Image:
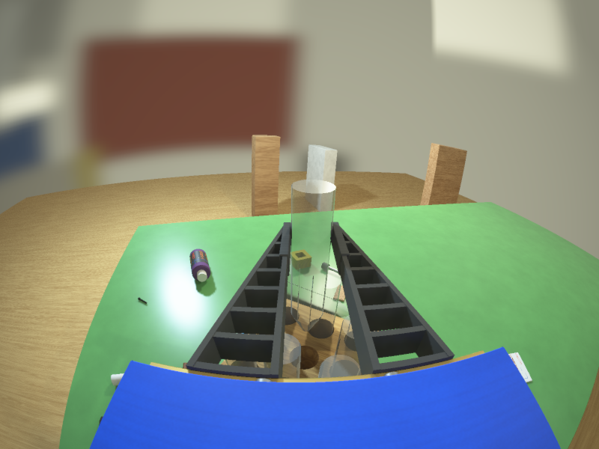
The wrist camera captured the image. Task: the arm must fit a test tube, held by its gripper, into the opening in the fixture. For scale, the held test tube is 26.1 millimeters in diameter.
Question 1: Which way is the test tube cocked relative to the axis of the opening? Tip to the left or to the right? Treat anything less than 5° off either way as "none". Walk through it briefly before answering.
Tip at (305, 328)
50 mm back along its center line: (308, 286)
If it were straight, that would be at (308, 286)
The difference has a component of 0.4 px to the left
At about 1.36 px/mm, that's 0.4 / 1.36 = 0.3 mm
Its tail end leans asin(0.3 / 50) = 0° that way
So: none
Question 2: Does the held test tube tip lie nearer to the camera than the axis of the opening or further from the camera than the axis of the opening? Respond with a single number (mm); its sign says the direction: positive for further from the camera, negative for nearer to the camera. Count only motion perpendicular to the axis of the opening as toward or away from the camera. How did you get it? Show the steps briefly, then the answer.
Tip at (305, 328), opening at (304, 357)
Gap along the axis ≈ 38.2 mm
Pushed straight in, it lands at (304, 352)
Its miss has a component of 4.8 px further from the camera
Scale that way ≈ 0.83 px/mm
Offset = 4.8 / 0.83 = 5.8 mm
So: 5.8
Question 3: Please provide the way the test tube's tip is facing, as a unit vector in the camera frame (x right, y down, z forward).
[-0.02, 0.89, 0.46]
